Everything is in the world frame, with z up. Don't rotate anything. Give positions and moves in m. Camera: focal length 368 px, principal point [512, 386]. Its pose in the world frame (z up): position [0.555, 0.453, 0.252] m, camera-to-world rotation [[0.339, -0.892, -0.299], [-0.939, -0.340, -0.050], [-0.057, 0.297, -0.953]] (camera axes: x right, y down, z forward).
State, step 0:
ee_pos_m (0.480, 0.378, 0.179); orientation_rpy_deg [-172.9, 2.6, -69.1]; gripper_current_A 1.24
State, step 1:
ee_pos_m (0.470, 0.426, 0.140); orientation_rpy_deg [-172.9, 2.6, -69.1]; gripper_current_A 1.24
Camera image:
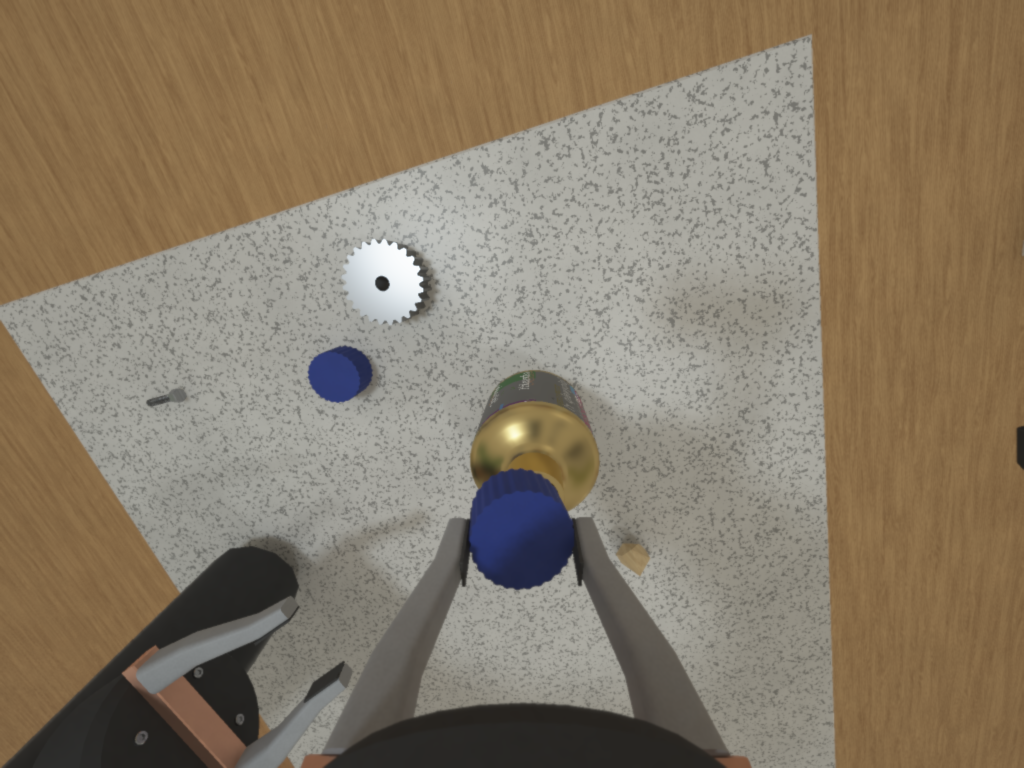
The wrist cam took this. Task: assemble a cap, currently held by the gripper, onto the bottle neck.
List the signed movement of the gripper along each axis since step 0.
(-0.010, 0.048, -0.039)
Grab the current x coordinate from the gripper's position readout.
0.470 m
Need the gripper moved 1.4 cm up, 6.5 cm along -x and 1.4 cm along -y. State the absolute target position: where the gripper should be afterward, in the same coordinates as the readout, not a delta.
(0.405, 0.412, 0.154)
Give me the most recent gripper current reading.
1.24 A
